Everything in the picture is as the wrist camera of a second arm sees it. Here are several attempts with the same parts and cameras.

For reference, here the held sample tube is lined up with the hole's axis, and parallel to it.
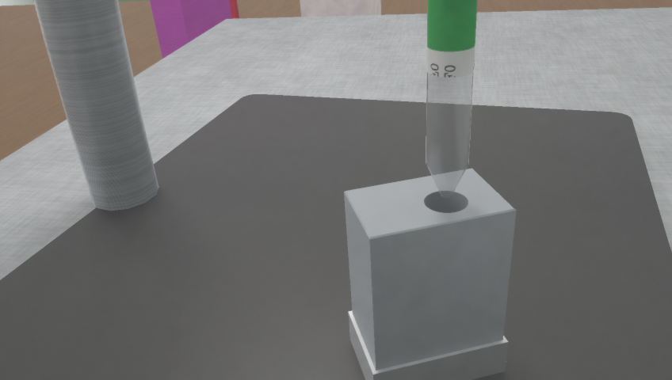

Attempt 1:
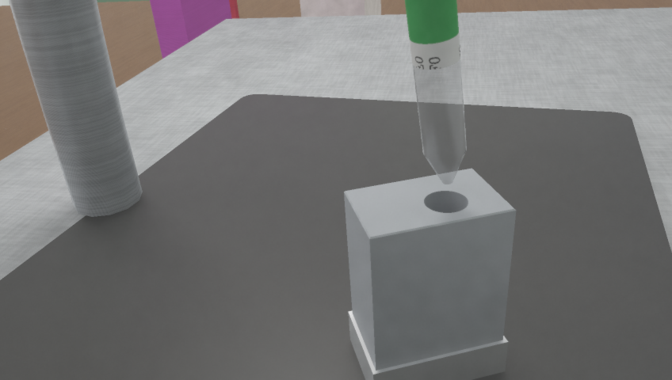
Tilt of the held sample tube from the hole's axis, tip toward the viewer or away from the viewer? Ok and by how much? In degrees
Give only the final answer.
Away, 6 deg
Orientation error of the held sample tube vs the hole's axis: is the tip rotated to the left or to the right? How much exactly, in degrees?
Right, 6 deg
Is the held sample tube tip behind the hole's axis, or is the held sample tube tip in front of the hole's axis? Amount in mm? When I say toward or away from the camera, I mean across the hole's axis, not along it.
0 mm
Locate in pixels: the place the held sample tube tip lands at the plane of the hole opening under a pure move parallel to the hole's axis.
(447, 201)

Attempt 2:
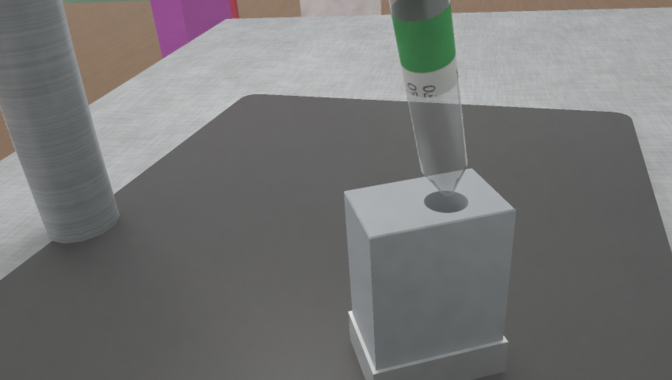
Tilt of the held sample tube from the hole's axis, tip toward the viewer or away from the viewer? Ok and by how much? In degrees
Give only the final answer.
Away, 18 deg
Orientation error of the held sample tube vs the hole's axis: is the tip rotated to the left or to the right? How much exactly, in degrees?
Right, 7 deg
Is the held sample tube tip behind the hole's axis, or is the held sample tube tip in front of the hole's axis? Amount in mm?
In front, 13 mm
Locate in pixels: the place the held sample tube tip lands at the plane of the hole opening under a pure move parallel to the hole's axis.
(447, 219)

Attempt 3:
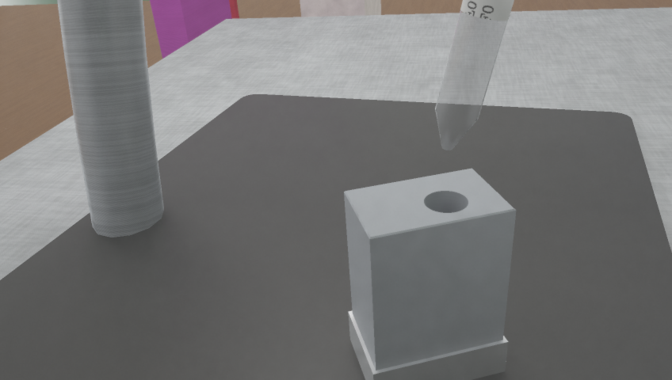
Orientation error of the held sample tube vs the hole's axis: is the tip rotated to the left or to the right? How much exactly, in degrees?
Left, 13 deg
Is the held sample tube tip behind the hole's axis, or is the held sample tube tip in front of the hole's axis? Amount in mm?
Behind, 2 mm
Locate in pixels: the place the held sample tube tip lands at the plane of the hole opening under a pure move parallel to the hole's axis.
(445, 198)

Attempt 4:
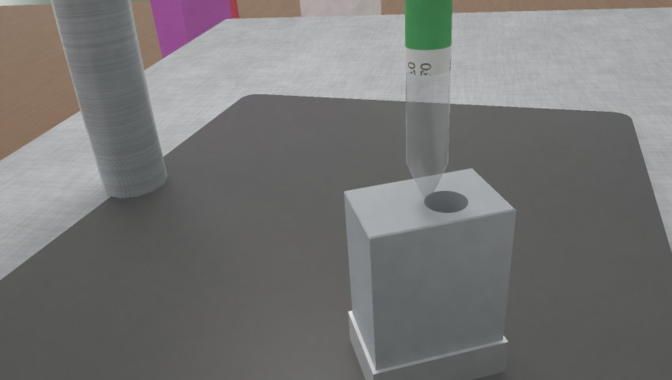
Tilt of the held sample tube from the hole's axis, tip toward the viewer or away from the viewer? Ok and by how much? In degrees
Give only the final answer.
Toward, 4 deg
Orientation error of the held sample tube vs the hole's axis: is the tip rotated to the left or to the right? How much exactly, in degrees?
0 deg
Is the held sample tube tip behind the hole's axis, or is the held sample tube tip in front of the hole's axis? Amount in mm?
Behind, 2 mm
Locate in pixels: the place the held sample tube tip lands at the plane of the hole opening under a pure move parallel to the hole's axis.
(426, 198)

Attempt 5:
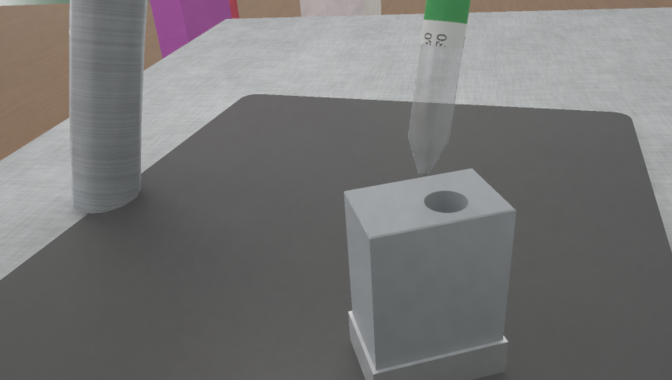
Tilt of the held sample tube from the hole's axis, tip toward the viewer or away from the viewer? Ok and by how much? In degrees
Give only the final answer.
Toward, 14 deg
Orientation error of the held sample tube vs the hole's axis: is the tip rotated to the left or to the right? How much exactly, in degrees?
Left, 7 deg
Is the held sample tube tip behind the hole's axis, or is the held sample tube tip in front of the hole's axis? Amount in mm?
Behind, 8 mm
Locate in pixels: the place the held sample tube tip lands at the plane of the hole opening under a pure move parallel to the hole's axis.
(423, 191)

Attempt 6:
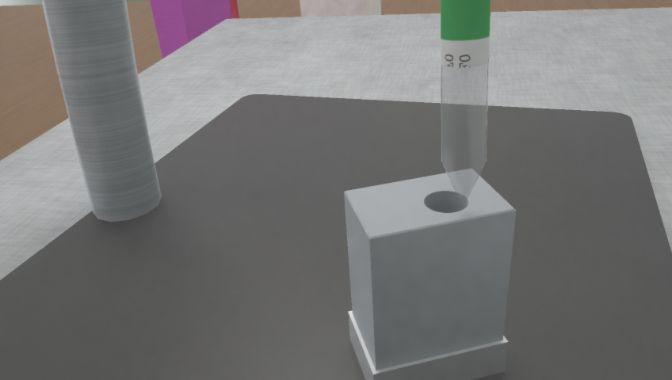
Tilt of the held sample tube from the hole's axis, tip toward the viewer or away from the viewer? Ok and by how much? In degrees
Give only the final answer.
Toward, 6 deg
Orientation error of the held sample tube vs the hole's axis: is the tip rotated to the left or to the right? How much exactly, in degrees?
Right, 2 deg
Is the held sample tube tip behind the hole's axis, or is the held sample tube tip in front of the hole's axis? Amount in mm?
In front, 6 mm
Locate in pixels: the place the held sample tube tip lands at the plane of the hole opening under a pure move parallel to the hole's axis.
(462, 210)

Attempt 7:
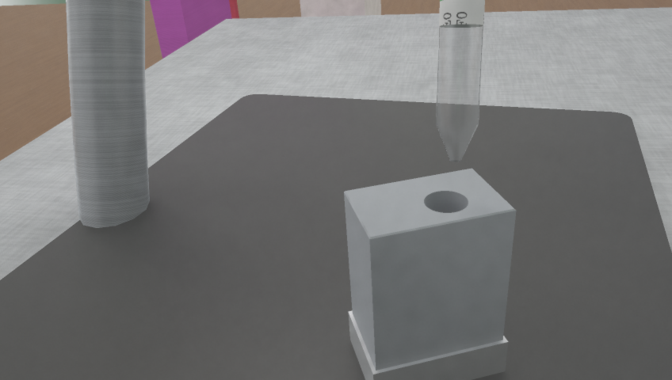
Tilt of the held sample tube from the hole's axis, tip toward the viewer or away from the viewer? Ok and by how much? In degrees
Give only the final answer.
Toward, 18 deg
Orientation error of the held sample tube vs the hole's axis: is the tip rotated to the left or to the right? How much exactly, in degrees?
0 deg
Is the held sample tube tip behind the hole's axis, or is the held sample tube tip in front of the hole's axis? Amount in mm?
Behind, 5 mm
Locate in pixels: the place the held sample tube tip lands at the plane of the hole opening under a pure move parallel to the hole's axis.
(454, 195)
